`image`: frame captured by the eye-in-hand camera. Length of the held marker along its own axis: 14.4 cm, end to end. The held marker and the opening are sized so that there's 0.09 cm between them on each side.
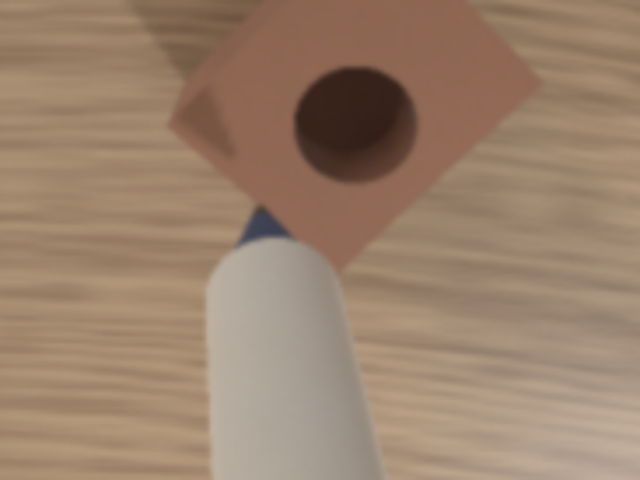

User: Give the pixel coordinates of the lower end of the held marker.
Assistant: x=260, y=209
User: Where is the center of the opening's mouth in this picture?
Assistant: x=355, y=125
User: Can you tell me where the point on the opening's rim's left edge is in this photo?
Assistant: x=293, y=126
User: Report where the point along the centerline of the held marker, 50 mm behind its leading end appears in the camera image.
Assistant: x=286, y=389
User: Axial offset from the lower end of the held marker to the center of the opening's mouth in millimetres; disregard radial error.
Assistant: Unclear when looking along the axis: probably 0 to 13 mm. A side view would settle it.
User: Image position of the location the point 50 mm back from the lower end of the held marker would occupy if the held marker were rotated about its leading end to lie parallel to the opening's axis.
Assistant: x=260, y=334
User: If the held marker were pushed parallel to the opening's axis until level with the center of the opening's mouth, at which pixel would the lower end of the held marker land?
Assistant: x=260, y=196
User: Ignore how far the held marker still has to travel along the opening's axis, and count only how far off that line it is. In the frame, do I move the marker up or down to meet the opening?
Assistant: up
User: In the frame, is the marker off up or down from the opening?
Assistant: down
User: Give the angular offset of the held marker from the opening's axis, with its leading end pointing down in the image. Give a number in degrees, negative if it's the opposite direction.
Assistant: -8
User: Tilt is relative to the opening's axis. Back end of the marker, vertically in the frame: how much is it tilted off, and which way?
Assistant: 8°, down
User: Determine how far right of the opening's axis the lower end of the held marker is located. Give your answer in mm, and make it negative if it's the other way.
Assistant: -14.1
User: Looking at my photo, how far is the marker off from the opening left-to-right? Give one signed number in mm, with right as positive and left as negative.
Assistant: -14.1 mm
